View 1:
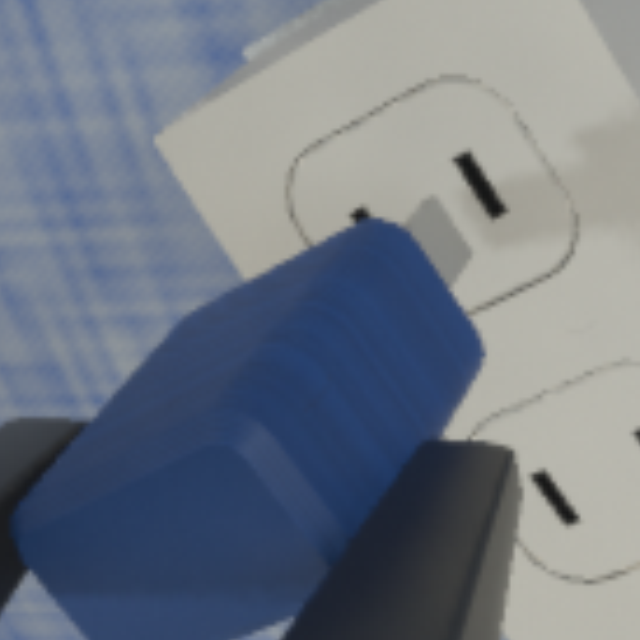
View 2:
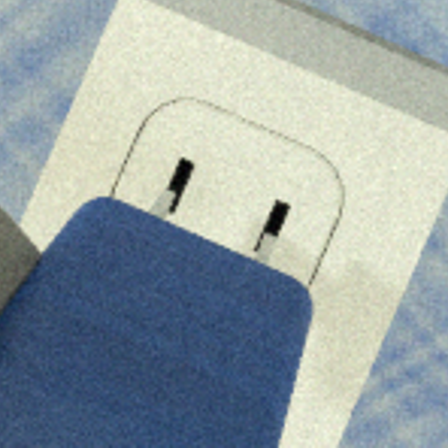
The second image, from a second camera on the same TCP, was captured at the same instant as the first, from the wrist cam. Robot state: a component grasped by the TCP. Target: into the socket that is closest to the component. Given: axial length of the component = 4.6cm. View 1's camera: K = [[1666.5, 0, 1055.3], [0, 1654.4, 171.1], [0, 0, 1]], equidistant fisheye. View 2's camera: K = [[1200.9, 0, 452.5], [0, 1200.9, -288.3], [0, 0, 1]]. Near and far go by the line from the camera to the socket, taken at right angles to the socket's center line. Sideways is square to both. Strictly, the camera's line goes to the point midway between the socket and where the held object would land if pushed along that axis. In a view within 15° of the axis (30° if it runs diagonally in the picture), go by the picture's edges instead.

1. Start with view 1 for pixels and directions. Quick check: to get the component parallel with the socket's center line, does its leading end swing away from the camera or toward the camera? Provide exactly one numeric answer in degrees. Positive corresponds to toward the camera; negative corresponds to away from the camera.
-1
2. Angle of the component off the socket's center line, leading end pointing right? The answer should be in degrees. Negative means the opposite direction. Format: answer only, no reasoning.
0
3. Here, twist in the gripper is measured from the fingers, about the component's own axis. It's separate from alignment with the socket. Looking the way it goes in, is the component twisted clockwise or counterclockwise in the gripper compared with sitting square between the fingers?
It's twisted counterclockwise in the gripper.
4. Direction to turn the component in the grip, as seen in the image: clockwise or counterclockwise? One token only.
clockwise
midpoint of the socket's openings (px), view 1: (427, 212)
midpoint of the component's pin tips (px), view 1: (394, 253)
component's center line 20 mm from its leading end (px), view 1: (308, 368)
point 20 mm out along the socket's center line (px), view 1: (347, 313)
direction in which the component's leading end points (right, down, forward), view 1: [0.00, -0.40, 0.92]
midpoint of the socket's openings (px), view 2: (224, 207)
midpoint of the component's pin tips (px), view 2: (210, 237)
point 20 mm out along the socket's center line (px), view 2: (188, 281)
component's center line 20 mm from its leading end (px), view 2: (166, 324)
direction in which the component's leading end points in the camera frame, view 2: [0.01, 0.01, 1.00]
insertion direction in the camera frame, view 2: [0.00, 0.02, 1.00]
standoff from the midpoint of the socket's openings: 8.7 mm
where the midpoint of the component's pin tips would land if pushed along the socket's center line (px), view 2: (224, 207)
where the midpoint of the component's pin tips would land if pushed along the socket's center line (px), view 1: (427, 212)
